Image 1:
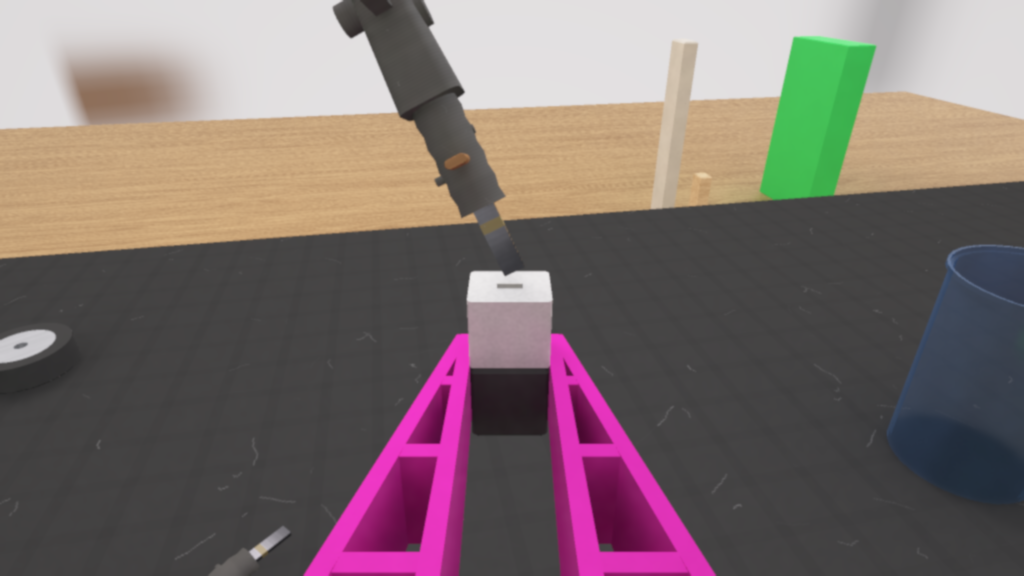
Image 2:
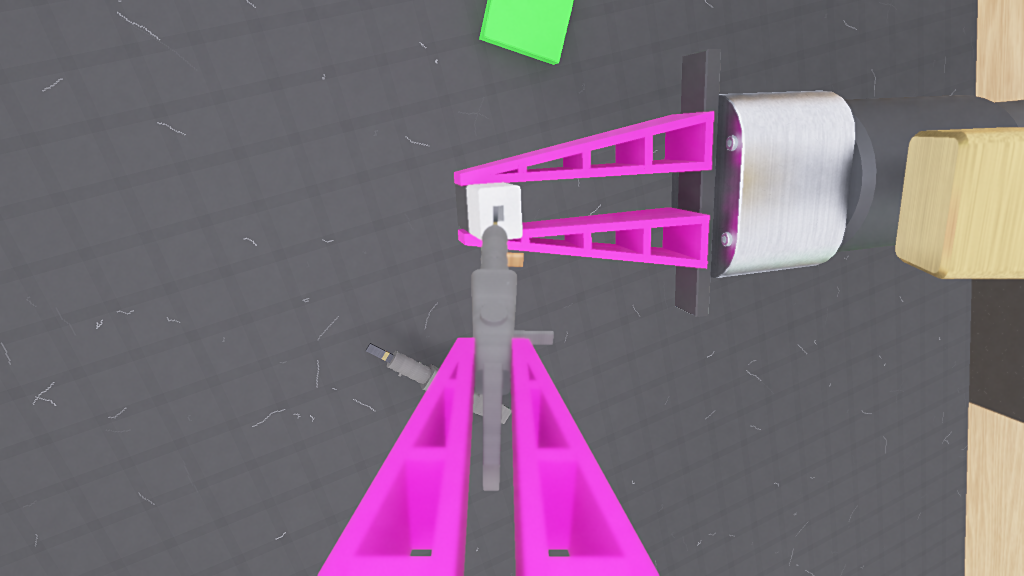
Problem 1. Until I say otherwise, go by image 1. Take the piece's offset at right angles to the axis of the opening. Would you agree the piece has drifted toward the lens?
No

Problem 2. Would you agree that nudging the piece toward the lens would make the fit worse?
No

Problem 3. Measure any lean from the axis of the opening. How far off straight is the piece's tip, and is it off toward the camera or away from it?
18°, toward the camera

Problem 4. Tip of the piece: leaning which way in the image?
Right

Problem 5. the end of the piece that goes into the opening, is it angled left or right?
right

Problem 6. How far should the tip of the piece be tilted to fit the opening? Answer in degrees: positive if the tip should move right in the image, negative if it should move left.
-26°

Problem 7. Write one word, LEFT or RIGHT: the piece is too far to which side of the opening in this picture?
RIGHT

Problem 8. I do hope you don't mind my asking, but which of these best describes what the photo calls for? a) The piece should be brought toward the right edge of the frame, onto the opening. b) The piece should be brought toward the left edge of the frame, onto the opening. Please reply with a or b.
b

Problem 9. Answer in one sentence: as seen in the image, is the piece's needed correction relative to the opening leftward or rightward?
Its needed correction is leftward.
